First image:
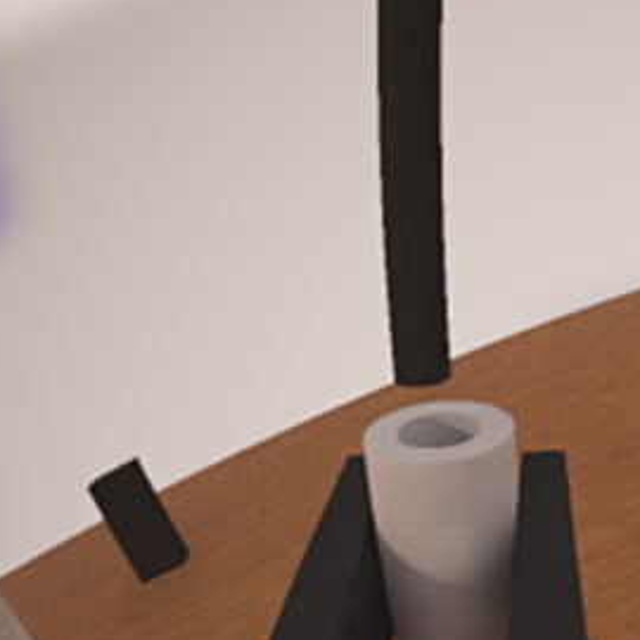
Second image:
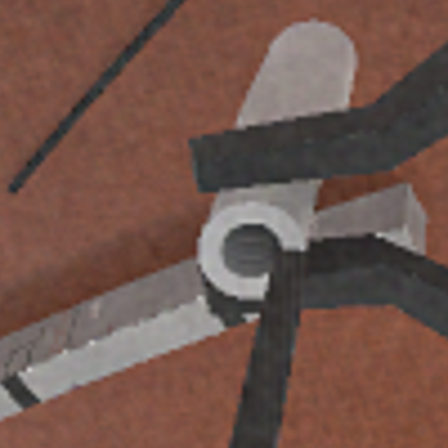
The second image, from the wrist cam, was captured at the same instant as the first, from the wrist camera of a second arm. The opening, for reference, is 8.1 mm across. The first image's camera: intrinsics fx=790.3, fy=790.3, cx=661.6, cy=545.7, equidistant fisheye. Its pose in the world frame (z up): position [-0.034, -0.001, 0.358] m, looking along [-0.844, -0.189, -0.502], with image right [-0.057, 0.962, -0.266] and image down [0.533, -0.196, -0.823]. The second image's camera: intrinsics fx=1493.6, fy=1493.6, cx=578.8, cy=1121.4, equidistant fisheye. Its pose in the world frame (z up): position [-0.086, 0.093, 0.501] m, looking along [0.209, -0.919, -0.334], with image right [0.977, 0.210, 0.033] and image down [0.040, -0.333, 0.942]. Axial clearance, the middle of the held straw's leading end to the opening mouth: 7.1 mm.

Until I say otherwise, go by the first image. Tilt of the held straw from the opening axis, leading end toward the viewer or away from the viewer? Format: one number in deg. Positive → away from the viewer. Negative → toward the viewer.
0.0

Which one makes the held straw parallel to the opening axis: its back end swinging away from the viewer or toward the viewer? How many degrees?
0.0°

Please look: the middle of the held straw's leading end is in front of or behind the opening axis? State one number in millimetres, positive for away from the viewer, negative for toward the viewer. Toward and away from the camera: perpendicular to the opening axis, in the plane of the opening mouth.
-5.7

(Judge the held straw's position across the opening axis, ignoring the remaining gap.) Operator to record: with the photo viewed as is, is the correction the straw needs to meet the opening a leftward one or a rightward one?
Rightward
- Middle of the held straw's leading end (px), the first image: (422, 377)
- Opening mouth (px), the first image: (438, 429)
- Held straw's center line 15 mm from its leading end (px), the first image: (411, 191)
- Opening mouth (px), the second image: (251, 250)
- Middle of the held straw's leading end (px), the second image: (291, 264)
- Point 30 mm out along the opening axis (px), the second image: (226, 334)
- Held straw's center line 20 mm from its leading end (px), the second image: (279, 320)
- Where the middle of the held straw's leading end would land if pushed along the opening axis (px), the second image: (295, 246)
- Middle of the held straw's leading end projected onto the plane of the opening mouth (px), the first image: (429, 457)
